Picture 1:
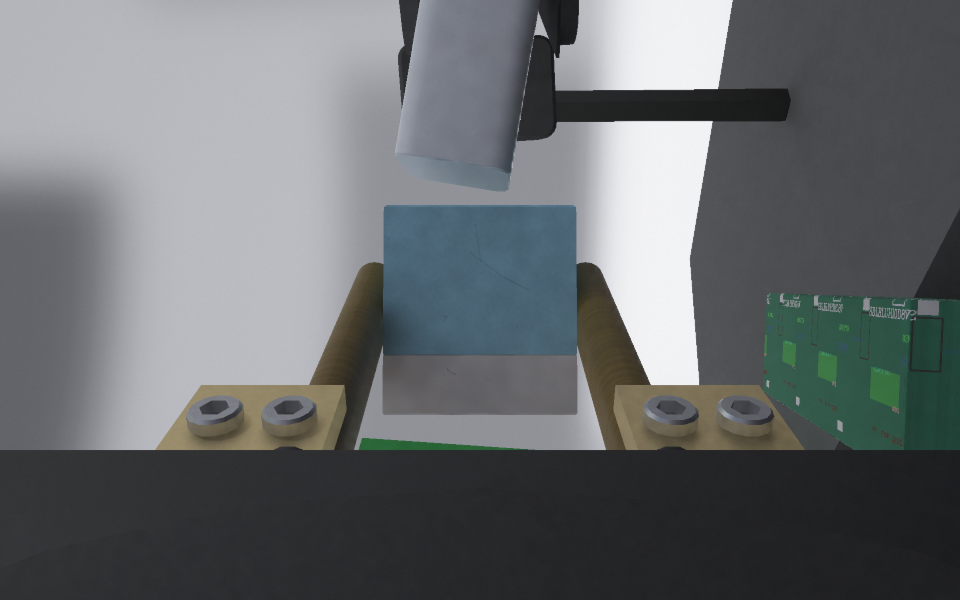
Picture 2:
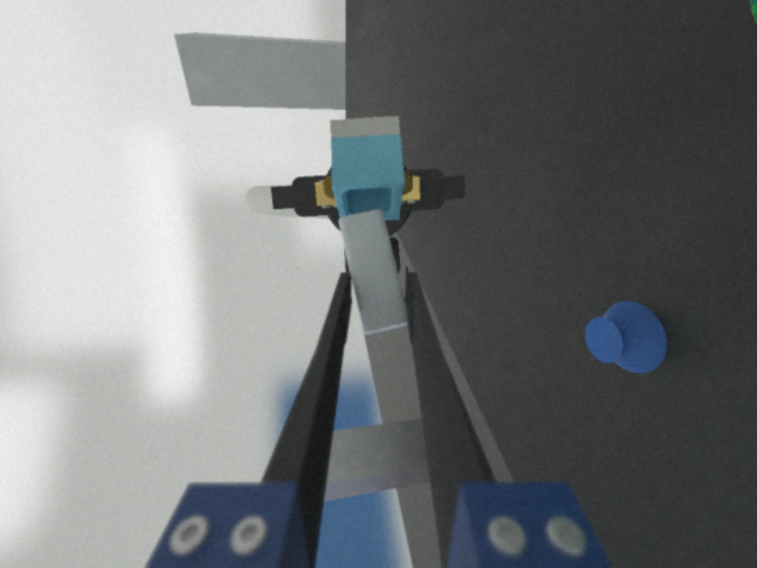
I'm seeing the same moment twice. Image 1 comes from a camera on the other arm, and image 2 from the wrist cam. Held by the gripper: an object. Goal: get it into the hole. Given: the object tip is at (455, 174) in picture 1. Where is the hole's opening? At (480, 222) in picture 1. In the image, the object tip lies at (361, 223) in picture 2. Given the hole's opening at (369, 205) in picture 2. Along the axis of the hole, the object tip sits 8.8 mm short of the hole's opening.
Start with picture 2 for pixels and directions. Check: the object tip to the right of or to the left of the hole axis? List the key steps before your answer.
Tip at (361, 223), hole at (369, 205)
Gap along the axis ≈ 8.8 mm
Pushed straight in, it lands at (360, 206)
Its miss has a component of 9.5 px to the left
Scale that way ≈ 2.07 px/mm
Offset = 9.5 / 2.07 = 4.6 mm
=> left

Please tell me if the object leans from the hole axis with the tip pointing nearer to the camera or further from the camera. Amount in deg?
3° nearer

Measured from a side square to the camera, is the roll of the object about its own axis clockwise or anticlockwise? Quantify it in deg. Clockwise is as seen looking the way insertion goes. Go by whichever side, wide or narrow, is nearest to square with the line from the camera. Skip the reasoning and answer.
3° clockwise

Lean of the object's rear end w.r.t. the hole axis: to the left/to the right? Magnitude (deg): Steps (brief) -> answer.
Tip at (361, 223)
50 mm back along its center line: (385, 325)
If it were straight, that would be at (366, 327)
The difference has a component of 18.4 px to the right
At about 2.23 px/mm, that's 18.4 / 2.23 = 8.3 mm
Its rear end leans asin(8.3 / 50) = 10° that way, so its tip points to the left
=> 10° right
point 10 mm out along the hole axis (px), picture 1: (480, 170)
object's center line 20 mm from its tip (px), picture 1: (473, 68)
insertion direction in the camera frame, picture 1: [0.00, 1.00, -0.05]
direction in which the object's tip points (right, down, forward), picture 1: [-0.17, 0.99, 0.01]
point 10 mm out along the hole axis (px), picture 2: (370, 224)
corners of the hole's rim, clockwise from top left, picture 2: (345, 192), (392, 189), (390, 216), (350, 218)
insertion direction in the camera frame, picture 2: [-0.06, -0.97, 0.24]
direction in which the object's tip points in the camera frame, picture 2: [-0.23, -0.96, 0.17]
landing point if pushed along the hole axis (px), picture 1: (455, 221)

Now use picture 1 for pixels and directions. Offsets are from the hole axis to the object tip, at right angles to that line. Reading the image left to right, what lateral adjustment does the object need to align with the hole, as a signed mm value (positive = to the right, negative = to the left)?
+4.6 mm

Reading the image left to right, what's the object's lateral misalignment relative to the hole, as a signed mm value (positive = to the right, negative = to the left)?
-4.6 mm
